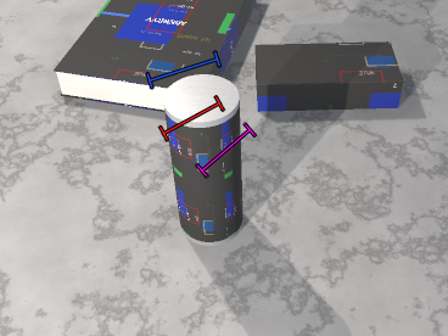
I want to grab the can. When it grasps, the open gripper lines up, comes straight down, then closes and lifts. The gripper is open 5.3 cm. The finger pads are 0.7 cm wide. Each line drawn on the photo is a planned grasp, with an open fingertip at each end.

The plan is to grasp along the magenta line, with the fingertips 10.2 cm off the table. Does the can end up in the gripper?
No.
